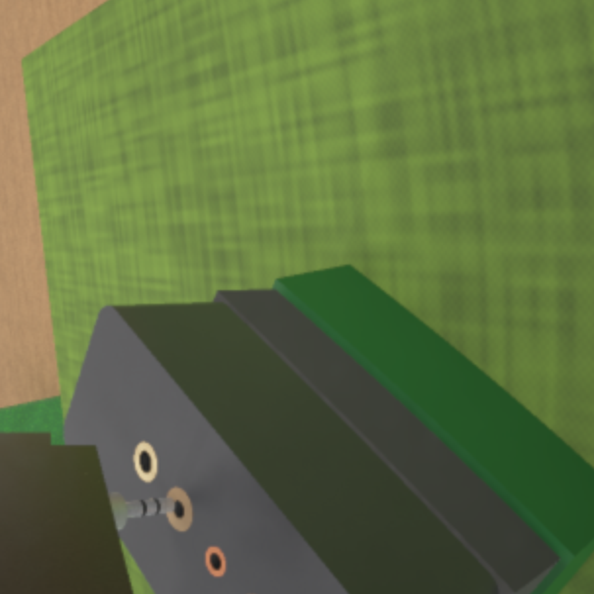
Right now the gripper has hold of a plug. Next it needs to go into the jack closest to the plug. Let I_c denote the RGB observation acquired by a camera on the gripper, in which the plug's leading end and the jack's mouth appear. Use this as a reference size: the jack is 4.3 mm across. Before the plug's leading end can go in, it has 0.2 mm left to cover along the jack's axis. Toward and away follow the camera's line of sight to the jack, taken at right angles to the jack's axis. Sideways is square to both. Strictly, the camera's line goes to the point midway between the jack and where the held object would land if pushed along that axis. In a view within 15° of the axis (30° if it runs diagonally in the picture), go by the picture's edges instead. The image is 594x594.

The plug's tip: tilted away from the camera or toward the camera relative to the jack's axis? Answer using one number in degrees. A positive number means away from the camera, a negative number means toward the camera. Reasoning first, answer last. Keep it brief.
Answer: If it were straight, the plug would be seen about 56° from end-on
It's seen about 57° from end-on
Its back end leans 57 - 56 = 1° away from the camera, so its tip points toward the camera
=> -1

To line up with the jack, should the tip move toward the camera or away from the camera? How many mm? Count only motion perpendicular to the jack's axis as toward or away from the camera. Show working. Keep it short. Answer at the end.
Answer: Tip at (172,504), jack at (178,509)
Gap along the axis ≈ 0.2 mm
Pushed straight in, it lands at (173,504)
Its miss has a component of 4.6 px away from the camera
Scale that way ≈ 2.55 px/mm
Offset = 4.6 / 2.55 = 1.8 mm
=> Toward, 1.8 mm

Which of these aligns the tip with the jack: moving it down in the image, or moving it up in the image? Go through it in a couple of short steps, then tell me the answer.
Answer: Tip at (172,504), jack at (178,509)
Gap along the axis ≈ 0.2 mm
Pushed straight in, it lands at (173,504)
Its miss has a component of 6.3 px up in the image
Scale that way ≈ 4.4 px/mm
Offset = 6.3 / 4.4 = 1.4 mm
=> Down
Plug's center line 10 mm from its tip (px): (133,509)
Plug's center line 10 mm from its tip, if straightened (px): (134,512)
